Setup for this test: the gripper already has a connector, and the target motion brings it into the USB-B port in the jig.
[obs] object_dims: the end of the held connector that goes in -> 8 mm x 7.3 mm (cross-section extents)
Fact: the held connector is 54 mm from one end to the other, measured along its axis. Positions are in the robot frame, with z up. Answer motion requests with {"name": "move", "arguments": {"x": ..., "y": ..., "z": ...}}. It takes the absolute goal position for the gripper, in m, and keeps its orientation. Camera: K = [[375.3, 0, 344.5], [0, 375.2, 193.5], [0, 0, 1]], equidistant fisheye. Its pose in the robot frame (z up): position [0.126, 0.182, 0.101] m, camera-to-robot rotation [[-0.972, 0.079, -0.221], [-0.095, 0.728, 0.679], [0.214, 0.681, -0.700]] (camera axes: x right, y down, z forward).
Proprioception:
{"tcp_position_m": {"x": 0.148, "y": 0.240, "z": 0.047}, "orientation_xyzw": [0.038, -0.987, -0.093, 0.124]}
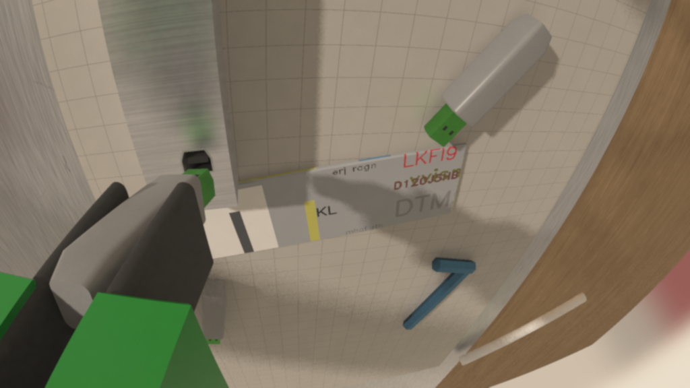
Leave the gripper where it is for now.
{"name": "move", "arguments": {"x": 0.148, "y": 0.240, "z": 0.047}}
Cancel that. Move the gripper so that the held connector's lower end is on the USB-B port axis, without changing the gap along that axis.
{"name": "move", "arguments": {"x": 0.150, "y": 0.240, "z": 0.047}}
